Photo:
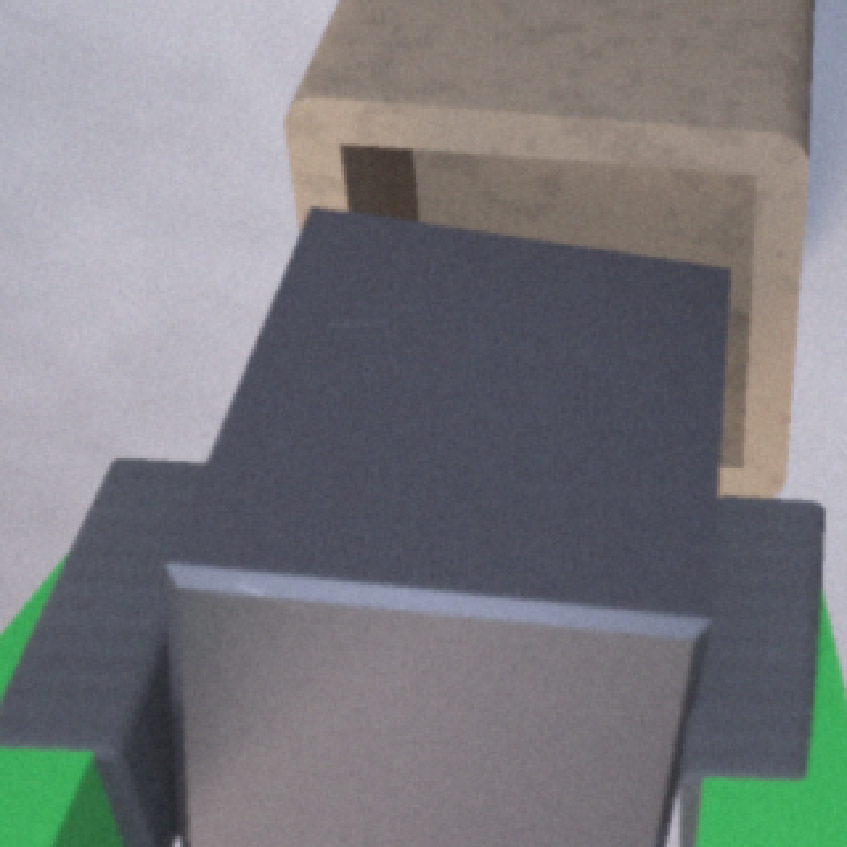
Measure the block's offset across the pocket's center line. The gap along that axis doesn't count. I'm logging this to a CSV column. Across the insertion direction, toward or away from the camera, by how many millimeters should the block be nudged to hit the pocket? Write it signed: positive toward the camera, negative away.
-1
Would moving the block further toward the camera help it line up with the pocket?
No
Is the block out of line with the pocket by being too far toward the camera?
Yes
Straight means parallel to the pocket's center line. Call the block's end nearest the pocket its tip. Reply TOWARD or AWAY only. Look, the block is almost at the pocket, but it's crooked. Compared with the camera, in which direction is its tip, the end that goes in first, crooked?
AWAY
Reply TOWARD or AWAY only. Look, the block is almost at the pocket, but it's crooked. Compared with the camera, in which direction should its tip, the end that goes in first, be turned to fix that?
TOWARD
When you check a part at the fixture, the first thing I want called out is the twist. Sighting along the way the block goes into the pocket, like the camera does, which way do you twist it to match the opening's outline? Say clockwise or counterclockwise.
counterclockwise
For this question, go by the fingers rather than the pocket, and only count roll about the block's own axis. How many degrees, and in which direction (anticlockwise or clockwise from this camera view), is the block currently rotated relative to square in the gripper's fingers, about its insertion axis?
6°, clockwise
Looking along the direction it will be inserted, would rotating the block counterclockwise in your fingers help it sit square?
Yes
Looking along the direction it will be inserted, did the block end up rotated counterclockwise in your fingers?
No
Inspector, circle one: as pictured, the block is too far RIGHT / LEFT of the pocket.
Left
